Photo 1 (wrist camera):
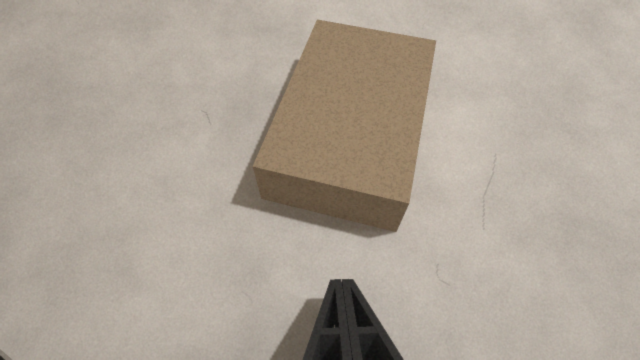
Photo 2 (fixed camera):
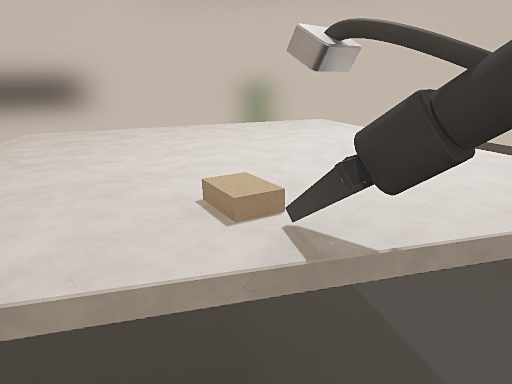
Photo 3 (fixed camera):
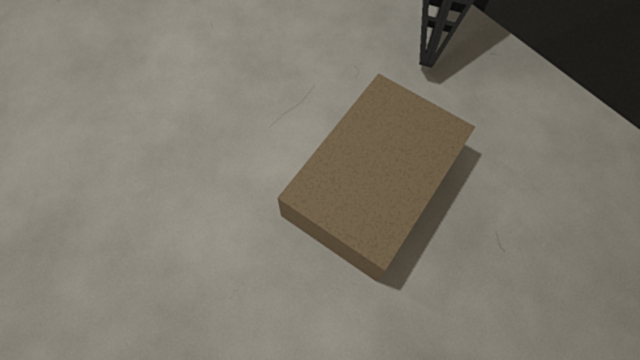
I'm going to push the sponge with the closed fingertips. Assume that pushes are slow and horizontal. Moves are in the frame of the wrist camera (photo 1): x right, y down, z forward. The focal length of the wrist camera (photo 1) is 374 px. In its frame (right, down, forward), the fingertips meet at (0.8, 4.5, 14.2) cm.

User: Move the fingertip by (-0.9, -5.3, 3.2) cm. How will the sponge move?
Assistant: It slides, and turns clockwise by about 10° (seen from above).

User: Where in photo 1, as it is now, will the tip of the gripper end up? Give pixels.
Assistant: (317, 161)

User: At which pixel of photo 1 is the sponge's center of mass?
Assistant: (353, 115)

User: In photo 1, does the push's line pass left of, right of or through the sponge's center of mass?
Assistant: Left of it
